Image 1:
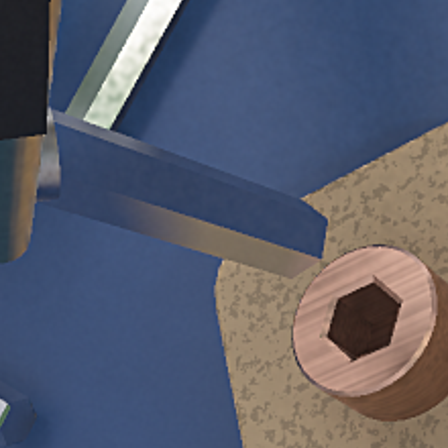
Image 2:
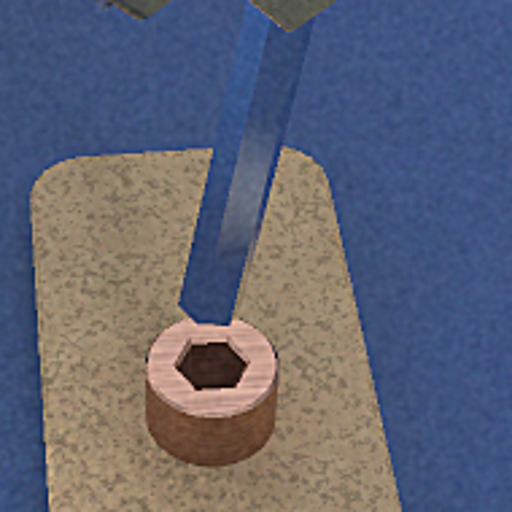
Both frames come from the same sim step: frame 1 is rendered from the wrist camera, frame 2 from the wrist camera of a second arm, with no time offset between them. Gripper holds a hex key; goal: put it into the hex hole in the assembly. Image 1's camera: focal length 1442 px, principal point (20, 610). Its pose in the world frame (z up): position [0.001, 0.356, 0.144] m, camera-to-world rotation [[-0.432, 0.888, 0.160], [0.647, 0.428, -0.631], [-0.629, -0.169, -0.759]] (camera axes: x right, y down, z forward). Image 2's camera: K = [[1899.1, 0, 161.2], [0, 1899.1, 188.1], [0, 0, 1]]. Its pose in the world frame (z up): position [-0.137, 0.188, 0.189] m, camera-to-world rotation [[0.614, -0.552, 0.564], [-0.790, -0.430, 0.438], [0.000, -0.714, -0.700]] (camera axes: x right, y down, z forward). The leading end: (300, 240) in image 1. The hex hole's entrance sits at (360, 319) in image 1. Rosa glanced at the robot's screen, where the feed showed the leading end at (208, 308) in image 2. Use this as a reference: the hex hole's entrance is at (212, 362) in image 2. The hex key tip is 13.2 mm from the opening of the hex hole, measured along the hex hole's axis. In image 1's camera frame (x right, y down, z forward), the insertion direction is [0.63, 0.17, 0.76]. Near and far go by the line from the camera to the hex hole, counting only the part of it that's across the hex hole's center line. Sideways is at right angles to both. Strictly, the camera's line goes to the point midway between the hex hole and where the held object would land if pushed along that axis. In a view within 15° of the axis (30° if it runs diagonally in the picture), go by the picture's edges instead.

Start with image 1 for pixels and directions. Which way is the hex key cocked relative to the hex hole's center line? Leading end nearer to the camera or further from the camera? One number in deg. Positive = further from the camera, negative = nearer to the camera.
-1
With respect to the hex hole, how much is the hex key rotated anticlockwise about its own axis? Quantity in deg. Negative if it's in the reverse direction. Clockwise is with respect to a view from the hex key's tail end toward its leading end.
+2
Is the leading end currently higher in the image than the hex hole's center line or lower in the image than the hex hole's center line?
higher
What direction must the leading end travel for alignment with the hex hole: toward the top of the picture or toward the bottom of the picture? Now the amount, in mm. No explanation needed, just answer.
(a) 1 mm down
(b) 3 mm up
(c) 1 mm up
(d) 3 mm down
d
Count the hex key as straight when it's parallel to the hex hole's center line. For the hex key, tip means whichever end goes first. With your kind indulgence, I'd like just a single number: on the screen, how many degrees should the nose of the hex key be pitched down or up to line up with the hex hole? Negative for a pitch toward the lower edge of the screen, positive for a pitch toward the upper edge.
-11°
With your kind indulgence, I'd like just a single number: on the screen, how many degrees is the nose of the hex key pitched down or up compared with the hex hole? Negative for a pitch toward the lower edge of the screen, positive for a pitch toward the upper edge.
+11°
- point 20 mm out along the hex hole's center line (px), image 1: (261, 248)
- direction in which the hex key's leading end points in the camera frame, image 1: [0.74, 0.03, 0.68]
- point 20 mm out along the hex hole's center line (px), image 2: (215, 246)
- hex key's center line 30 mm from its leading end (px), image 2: (260, 94)
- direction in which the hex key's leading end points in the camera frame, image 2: [-0.16, 0.78, 0.61]
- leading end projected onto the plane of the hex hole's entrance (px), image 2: (206, 383)
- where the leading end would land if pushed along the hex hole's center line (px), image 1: (362, 287)
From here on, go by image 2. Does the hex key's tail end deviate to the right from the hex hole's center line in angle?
yes
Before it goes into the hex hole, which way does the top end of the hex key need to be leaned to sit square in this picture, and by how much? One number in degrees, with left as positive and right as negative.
9°
